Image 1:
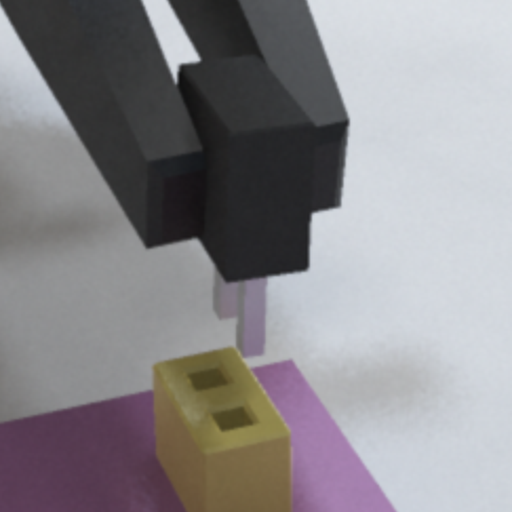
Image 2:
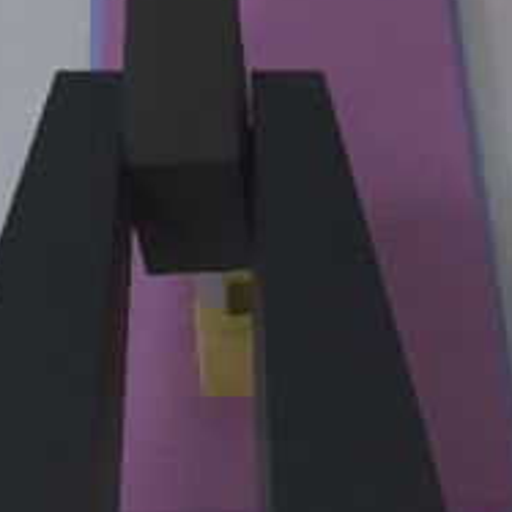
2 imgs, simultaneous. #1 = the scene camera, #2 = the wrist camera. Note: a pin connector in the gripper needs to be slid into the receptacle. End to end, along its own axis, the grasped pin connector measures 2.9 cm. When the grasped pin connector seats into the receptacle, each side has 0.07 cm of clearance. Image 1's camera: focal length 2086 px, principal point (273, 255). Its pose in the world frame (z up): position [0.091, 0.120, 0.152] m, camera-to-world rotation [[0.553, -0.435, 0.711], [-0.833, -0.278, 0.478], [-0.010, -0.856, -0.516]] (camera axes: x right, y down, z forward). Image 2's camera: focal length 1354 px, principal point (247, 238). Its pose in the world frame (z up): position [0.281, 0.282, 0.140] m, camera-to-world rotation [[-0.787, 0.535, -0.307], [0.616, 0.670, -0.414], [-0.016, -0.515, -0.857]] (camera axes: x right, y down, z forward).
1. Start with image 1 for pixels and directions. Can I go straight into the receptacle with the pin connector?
Not yet. Tilt the pin connector's top 2° left, pivoting on its lower end. Shift the pin connector 2.2 mm left and 3.6 mm to the near side. Then push it straight in.
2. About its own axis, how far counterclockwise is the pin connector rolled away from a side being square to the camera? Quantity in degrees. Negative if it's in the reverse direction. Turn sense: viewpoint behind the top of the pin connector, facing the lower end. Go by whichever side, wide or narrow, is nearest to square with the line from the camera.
19
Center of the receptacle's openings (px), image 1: (219, 395)
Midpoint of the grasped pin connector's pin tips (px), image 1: (238, 331)
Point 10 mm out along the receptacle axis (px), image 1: (217, 317)
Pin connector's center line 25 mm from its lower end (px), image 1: (244, 123)
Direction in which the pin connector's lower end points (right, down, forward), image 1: [-0.03, 0.87, 0.50]
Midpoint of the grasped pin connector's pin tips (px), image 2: (211, 255)
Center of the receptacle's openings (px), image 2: (244, 259)
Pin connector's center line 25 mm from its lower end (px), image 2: (184, 97)
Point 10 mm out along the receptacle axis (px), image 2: (243, 206)
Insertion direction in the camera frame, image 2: [0.02, 0.52, 0.86]
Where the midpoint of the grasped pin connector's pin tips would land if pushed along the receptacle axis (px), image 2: (213, 285)
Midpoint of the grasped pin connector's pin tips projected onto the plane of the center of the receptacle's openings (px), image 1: (239, 376)
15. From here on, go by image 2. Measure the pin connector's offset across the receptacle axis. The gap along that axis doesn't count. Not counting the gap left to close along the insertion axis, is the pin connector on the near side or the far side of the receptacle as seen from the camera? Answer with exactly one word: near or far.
near
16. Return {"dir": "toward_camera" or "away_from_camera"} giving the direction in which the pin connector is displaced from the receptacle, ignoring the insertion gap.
{"dir": "toward_camera"}
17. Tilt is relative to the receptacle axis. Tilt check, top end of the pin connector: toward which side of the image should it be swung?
Right
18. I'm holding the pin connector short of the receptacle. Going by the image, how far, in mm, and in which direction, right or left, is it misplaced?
3.3 mm, left
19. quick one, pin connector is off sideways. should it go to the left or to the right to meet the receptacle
to the right
